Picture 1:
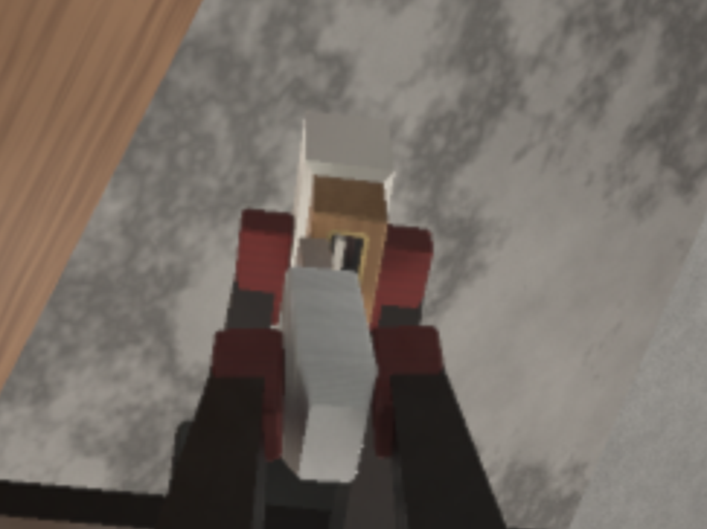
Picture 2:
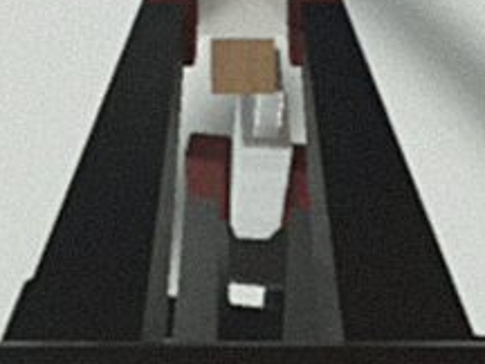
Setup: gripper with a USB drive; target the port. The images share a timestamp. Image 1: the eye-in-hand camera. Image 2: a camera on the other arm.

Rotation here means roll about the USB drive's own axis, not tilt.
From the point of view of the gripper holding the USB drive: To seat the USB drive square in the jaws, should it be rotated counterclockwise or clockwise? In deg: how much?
Counterclockwise, 9 degrees
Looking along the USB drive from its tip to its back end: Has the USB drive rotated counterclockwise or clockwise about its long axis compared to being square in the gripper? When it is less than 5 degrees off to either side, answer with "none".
Counterclockwise
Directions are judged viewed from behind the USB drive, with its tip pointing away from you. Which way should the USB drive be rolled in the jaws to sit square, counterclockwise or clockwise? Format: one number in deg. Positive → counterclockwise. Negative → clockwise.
9
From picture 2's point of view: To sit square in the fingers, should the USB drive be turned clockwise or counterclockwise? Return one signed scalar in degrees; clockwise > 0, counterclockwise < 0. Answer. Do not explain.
9
